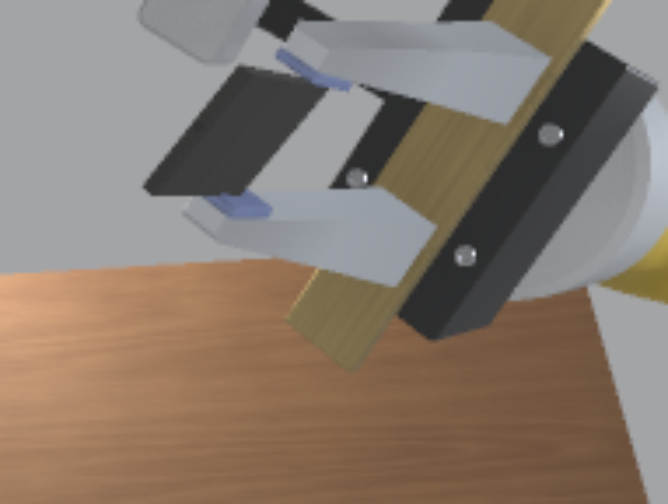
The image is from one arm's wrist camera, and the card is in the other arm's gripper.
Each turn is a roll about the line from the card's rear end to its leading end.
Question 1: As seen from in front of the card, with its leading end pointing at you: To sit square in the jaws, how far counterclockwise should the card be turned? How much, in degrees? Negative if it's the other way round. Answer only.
8

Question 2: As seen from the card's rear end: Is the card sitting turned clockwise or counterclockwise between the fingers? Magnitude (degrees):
8° counterclockwise
